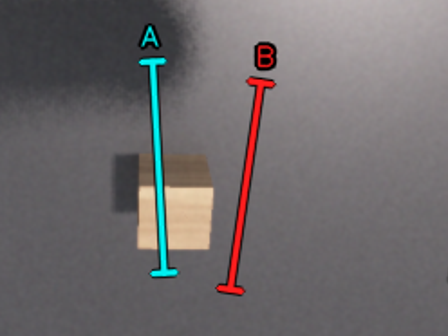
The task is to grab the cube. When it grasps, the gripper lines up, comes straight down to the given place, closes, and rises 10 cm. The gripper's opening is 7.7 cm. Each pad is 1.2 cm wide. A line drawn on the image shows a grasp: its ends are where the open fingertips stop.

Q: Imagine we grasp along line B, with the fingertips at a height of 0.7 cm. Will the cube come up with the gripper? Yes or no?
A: No
